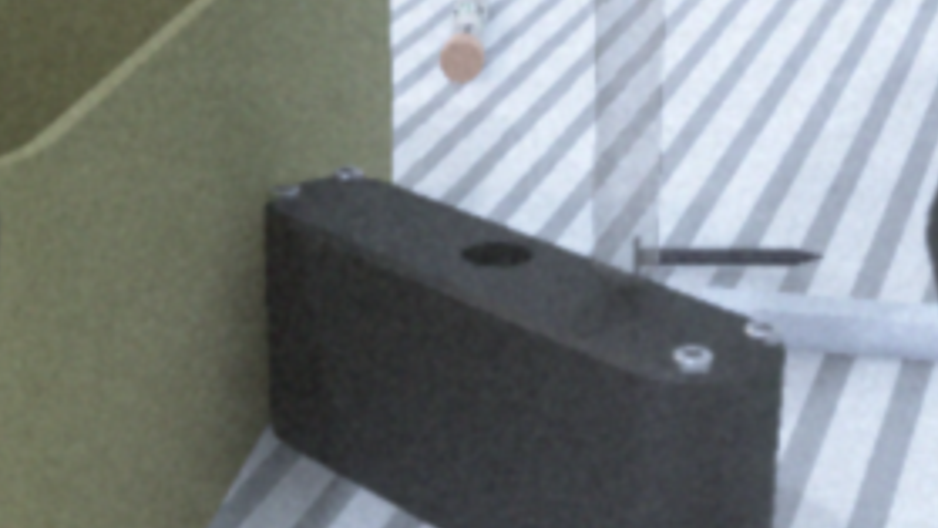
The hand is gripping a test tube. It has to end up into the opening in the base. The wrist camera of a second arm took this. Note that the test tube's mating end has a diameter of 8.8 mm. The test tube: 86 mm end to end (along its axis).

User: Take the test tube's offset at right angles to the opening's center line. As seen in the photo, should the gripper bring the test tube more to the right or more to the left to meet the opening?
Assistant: It should bring it more to the left.

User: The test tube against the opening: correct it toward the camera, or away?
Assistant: away
